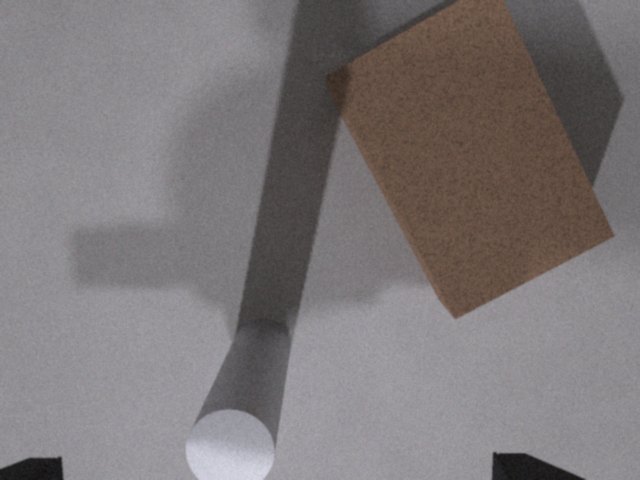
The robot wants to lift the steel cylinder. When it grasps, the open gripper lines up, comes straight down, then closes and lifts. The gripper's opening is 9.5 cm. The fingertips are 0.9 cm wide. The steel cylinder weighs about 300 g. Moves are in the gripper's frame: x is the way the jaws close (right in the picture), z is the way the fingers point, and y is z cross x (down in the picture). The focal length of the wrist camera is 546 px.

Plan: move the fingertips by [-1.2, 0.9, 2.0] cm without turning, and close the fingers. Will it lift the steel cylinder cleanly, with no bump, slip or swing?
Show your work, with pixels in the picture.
Open fingertips: [53, 463] and [419, 459]
Their height above the table: 9.1 cm
Way in: clear.
Between the pads: nothing. They close 0.7 cm short of it.
Answer: No
